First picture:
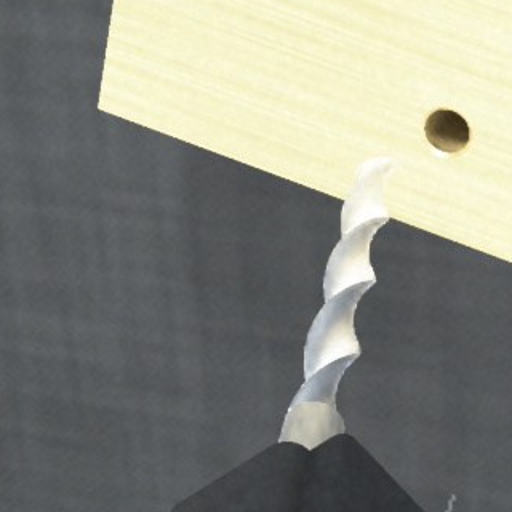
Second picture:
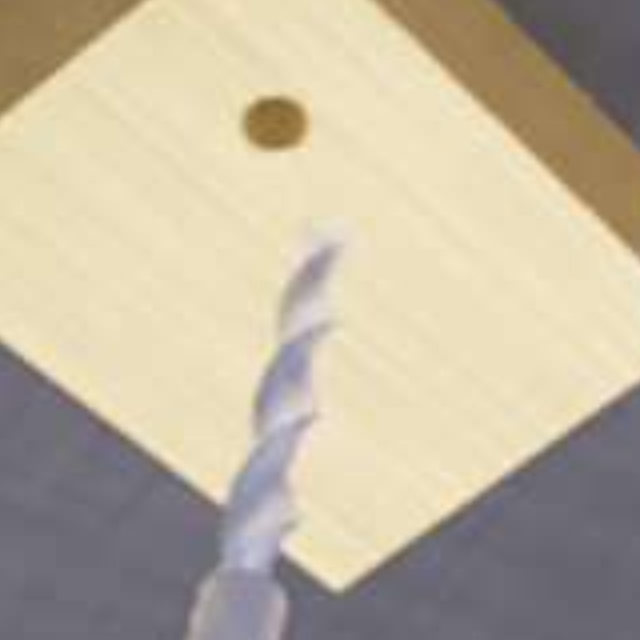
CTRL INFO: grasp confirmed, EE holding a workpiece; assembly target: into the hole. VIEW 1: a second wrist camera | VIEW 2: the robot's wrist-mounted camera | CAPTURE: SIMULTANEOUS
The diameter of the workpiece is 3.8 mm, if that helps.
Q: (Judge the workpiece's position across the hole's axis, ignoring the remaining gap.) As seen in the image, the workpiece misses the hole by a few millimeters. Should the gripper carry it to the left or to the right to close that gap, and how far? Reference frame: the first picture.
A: To the right, 3 mm
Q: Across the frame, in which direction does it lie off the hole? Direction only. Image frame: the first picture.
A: left
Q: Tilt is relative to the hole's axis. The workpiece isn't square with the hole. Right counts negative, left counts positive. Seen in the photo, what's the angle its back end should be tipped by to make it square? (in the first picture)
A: 13.3°
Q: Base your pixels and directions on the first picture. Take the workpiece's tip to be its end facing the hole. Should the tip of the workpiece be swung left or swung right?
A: It should be swung right.
